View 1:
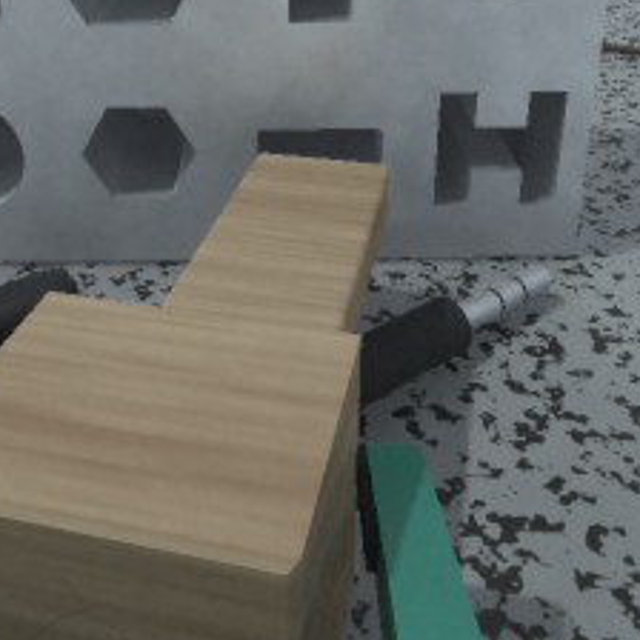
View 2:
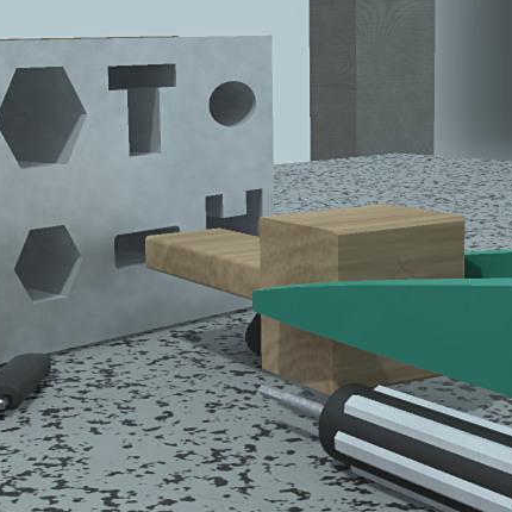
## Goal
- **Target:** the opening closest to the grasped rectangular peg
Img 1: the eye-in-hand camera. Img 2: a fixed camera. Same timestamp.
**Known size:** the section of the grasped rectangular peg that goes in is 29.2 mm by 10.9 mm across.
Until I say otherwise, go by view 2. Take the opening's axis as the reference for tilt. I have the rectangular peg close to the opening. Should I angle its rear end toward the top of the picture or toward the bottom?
Top

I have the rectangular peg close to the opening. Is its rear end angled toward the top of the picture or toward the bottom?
Bottom

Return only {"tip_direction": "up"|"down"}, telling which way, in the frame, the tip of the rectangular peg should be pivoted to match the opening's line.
{"tip_direction": "down"}

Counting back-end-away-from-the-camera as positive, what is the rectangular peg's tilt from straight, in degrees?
-14 degrees

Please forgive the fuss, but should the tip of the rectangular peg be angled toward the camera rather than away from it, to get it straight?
Yes

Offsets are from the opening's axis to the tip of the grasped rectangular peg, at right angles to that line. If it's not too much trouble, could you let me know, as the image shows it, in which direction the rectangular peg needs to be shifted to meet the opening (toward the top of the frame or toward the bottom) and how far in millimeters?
Toward the bottom of the frame, 1.4 mm
